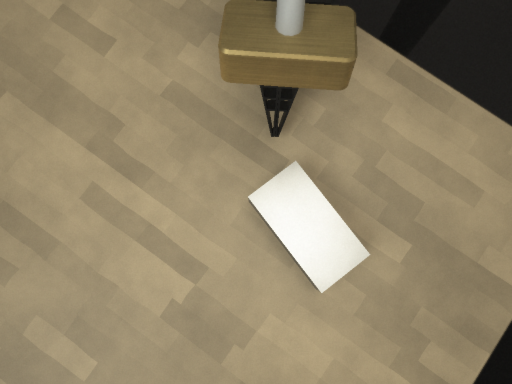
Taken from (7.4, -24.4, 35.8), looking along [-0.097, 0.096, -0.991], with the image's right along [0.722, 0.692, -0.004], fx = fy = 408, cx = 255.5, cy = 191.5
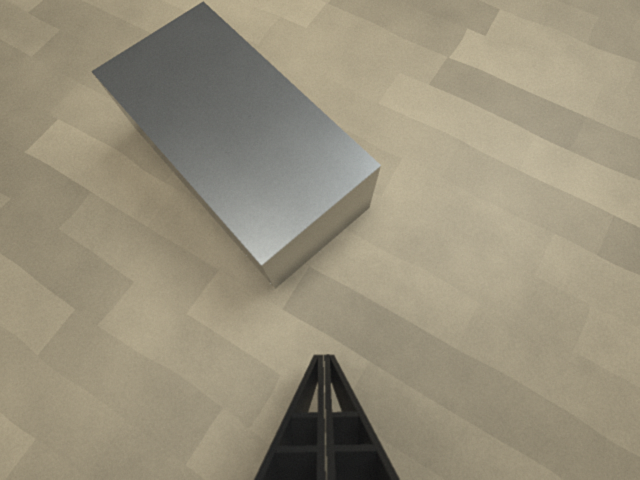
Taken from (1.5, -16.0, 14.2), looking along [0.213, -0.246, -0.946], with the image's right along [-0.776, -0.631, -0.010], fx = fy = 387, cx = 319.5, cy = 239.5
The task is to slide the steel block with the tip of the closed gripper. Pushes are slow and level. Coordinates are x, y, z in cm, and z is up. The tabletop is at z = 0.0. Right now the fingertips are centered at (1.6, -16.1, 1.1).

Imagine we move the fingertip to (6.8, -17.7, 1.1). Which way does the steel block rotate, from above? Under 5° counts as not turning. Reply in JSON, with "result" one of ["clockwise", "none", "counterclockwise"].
{"result": "clockwise"}

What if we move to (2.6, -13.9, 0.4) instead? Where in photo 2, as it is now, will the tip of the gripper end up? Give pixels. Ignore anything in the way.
(259, 403)

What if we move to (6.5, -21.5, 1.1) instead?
(313, 166)
